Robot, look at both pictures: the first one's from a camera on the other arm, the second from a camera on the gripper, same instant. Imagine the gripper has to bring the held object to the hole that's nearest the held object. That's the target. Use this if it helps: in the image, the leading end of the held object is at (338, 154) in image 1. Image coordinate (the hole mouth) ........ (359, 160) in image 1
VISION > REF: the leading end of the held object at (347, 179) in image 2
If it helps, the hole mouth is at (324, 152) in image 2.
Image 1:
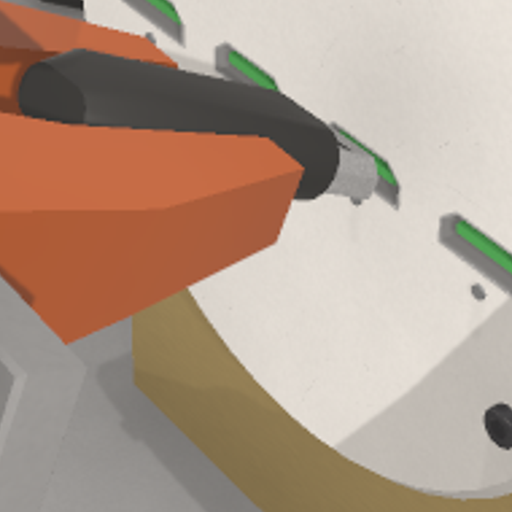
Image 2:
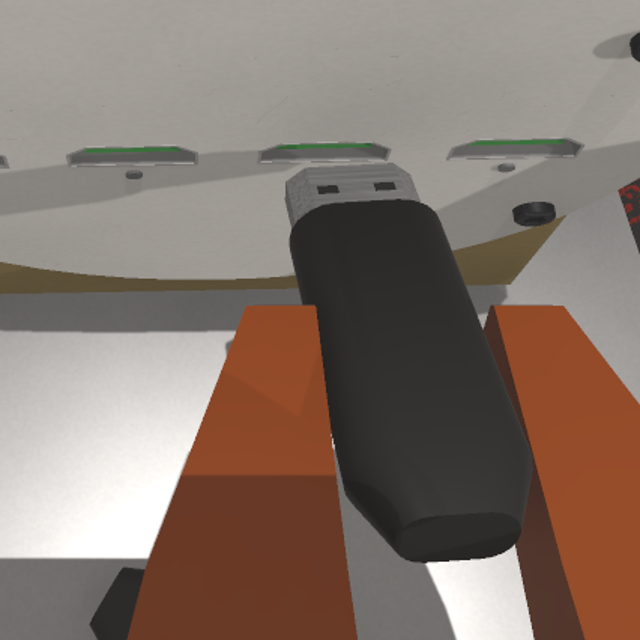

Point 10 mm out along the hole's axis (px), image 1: (293, 188)
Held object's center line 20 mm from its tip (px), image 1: (226, 133)
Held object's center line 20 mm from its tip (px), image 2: (386, 306)
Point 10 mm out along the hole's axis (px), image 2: (331, 234)
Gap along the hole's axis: 5 mm
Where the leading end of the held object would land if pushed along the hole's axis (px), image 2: (343, 138)
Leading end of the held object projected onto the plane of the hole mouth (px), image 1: (371, 140)
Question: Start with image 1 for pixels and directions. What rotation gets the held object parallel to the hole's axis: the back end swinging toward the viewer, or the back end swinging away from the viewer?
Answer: Away
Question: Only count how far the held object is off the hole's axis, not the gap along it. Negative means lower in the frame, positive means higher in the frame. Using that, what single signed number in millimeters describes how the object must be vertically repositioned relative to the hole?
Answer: -2 mm
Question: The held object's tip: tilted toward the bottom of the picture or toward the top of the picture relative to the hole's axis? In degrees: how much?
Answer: Down, 19.3°
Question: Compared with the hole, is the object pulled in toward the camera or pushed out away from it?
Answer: Pulled in
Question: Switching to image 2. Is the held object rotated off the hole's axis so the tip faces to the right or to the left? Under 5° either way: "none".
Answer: Left
